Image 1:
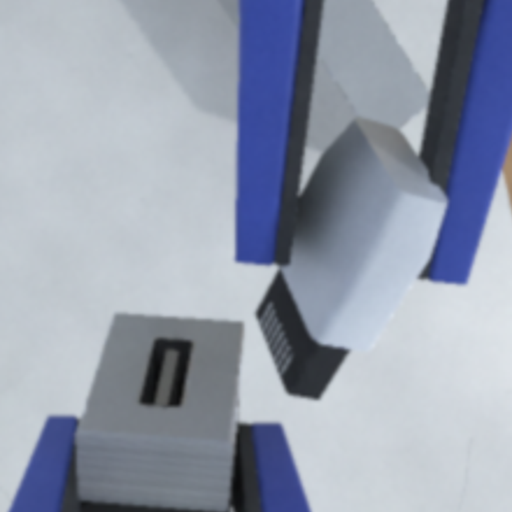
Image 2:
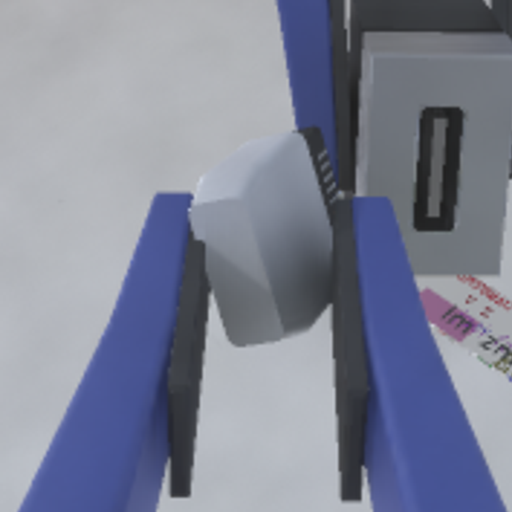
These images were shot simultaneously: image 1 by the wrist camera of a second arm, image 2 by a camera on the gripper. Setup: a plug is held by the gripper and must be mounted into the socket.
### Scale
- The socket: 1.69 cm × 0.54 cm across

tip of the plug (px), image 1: (285,355)
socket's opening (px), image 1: (167,371)
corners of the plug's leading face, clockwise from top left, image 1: (252,311), (286,318), (321,402), (285,396)
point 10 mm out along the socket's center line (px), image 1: (168,302)
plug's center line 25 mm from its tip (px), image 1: (380,191)
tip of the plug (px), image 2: (319,191)
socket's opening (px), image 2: (437,170)
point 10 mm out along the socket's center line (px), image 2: (449,201)
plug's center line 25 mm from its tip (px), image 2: (250,259)
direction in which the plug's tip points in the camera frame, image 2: [0.34, -0.33, 0.88]
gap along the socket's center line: 0.002 m
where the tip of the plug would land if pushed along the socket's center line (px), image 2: (318,184)
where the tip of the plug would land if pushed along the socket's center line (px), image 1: (284,371)

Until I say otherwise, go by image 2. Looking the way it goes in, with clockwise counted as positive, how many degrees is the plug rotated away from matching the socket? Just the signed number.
-19

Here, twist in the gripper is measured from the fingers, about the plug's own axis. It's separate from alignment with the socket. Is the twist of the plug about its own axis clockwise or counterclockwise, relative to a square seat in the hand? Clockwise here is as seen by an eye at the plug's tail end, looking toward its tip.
counterclockwise

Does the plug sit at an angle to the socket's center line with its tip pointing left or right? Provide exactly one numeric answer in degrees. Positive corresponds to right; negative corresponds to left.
19

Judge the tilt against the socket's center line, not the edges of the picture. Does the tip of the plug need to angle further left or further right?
Further left

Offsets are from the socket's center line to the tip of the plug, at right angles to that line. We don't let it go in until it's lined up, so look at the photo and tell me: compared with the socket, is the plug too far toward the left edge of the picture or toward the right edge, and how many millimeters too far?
Toward the left edge, 15 mm

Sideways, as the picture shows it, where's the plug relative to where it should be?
Too far left

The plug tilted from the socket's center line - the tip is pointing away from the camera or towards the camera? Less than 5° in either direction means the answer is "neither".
away

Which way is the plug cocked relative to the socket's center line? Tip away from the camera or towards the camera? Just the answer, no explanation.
away
